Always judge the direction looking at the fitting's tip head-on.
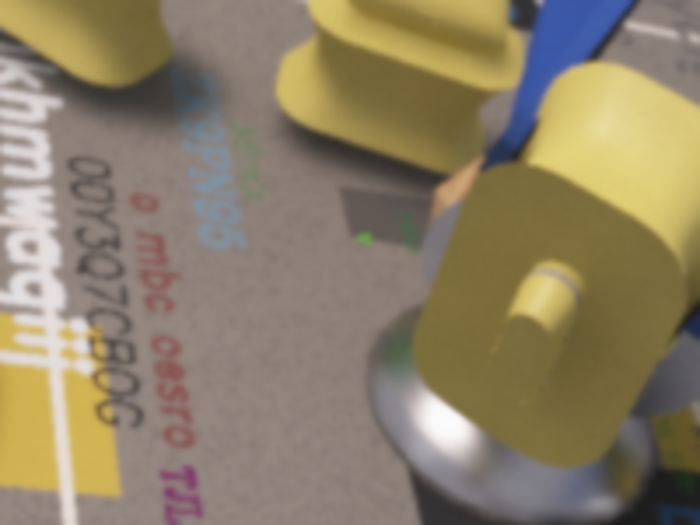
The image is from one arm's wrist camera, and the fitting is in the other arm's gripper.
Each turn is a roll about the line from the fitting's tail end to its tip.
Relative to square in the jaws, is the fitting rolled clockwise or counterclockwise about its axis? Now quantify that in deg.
Counterclockwise, 11°
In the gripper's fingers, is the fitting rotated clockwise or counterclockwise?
Counterclockwise
